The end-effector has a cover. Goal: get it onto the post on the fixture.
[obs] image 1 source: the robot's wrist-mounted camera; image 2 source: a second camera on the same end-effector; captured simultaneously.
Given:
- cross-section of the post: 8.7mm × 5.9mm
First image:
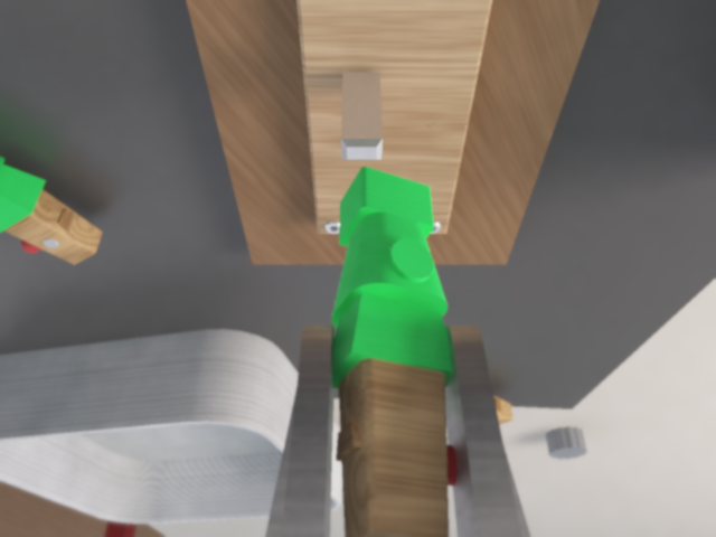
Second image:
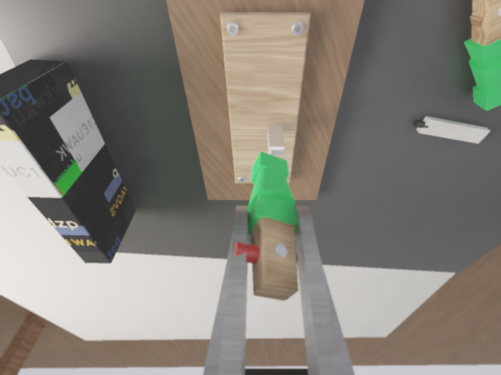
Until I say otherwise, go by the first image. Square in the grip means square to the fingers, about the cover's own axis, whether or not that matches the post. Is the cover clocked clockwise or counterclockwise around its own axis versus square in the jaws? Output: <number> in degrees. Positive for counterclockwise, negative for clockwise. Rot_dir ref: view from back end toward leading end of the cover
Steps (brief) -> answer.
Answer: Across its leading end, its midline runs from (350,184) to (417,204)
Square in the fingers, that would run from (347,194) to (421,194)
So it's rolled about 23° clockwise
=> -23
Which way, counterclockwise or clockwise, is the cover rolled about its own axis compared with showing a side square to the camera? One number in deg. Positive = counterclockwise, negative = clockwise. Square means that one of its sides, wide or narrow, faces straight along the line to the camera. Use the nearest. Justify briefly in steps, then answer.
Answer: Across its leading end, its midline runs from (350,184) to (417,204)
Square to the camera, that would run from (347,196) to (421,193)
So it's rolled about 27° clockwise
=> -27
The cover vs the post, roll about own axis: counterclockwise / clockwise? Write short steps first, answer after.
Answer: Across its leading end, its midline runs from (350,184) to (417,204)
Matched to the post, that would run from (347,194) to (421,194)
So it's rolled about 23° clockwise
=> Clockwise
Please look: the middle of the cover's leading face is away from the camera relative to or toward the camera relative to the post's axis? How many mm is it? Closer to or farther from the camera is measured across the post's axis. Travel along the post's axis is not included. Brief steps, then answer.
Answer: The first image: leading end at (384,194), post at (361,153)
The second image: leading end at (269,164), post at (276,152)
Let g be the gap along the axis, d the offset away from the first image's camera, and s the offset to the right in the first image
s ≈ 4.5 mm
In the first image it looks 8.4 mm out along the axis: 0.69 g + 0.72 d - 0.02 s = 8.4
In the second image it looks 5.7 mm out along the axis: 0.6 g - 0.8 d - 0.07 s = 5.7
Solving: g = 11.3 mm, d = 1.0 mm
=> Away, 1.0 mm
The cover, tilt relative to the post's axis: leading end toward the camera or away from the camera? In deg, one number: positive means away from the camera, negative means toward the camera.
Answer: 0
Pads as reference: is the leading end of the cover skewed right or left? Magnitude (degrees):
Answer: 0 degrees
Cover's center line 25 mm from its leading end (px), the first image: (387,298)
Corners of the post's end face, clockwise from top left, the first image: (346,146), (376,146), (376,159), (347,159)
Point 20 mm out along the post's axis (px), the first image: (362,225)
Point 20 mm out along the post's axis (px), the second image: (279,176)
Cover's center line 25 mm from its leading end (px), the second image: (271,200)
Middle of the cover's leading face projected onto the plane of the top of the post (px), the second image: (268,151)
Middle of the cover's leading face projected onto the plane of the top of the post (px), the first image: (382,155)
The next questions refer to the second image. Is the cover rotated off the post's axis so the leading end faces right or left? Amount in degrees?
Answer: 0 degrees
